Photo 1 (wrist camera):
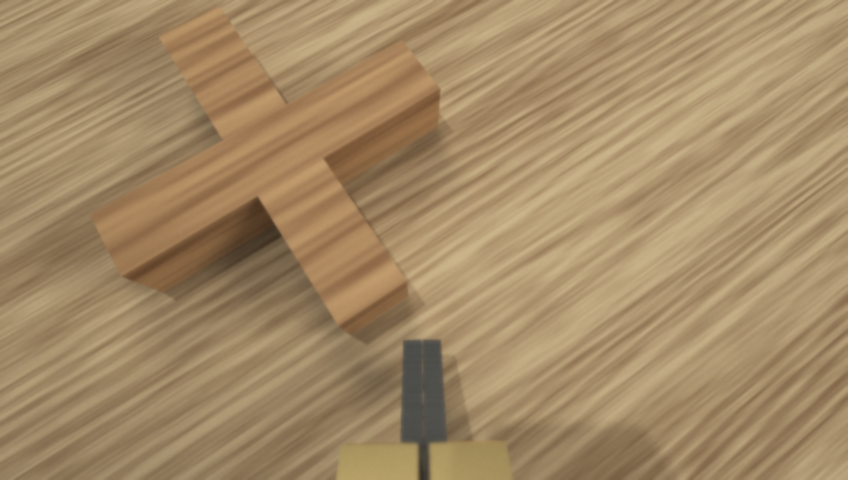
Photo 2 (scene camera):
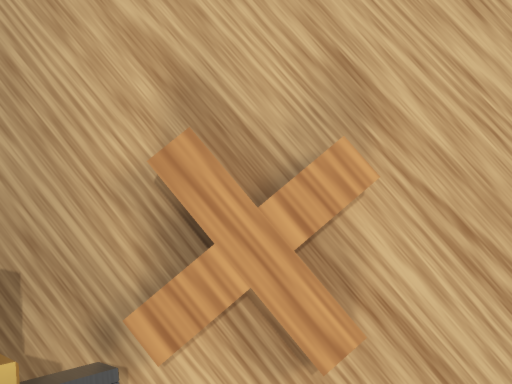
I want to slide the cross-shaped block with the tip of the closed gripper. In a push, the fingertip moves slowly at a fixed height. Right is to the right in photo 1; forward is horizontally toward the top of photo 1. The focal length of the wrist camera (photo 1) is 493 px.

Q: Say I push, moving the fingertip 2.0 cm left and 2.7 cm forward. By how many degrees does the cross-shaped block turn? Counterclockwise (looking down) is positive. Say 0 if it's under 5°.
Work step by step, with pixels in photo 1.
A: The push goes from [422, 364] to [352, 264].
In photo 1, it goes mostly up.
The center of mass is at [282, 165].
The push's line passes through the center of mass.
Pushing up, through the center of mass, slides it with almost no turn.
Answer: 0

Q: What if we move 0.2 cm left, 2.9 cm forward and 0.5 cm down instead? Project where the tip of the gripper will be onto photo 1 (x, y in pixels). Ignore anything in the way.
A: [416, 263]

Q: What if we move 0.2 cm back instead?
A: [422, 370]
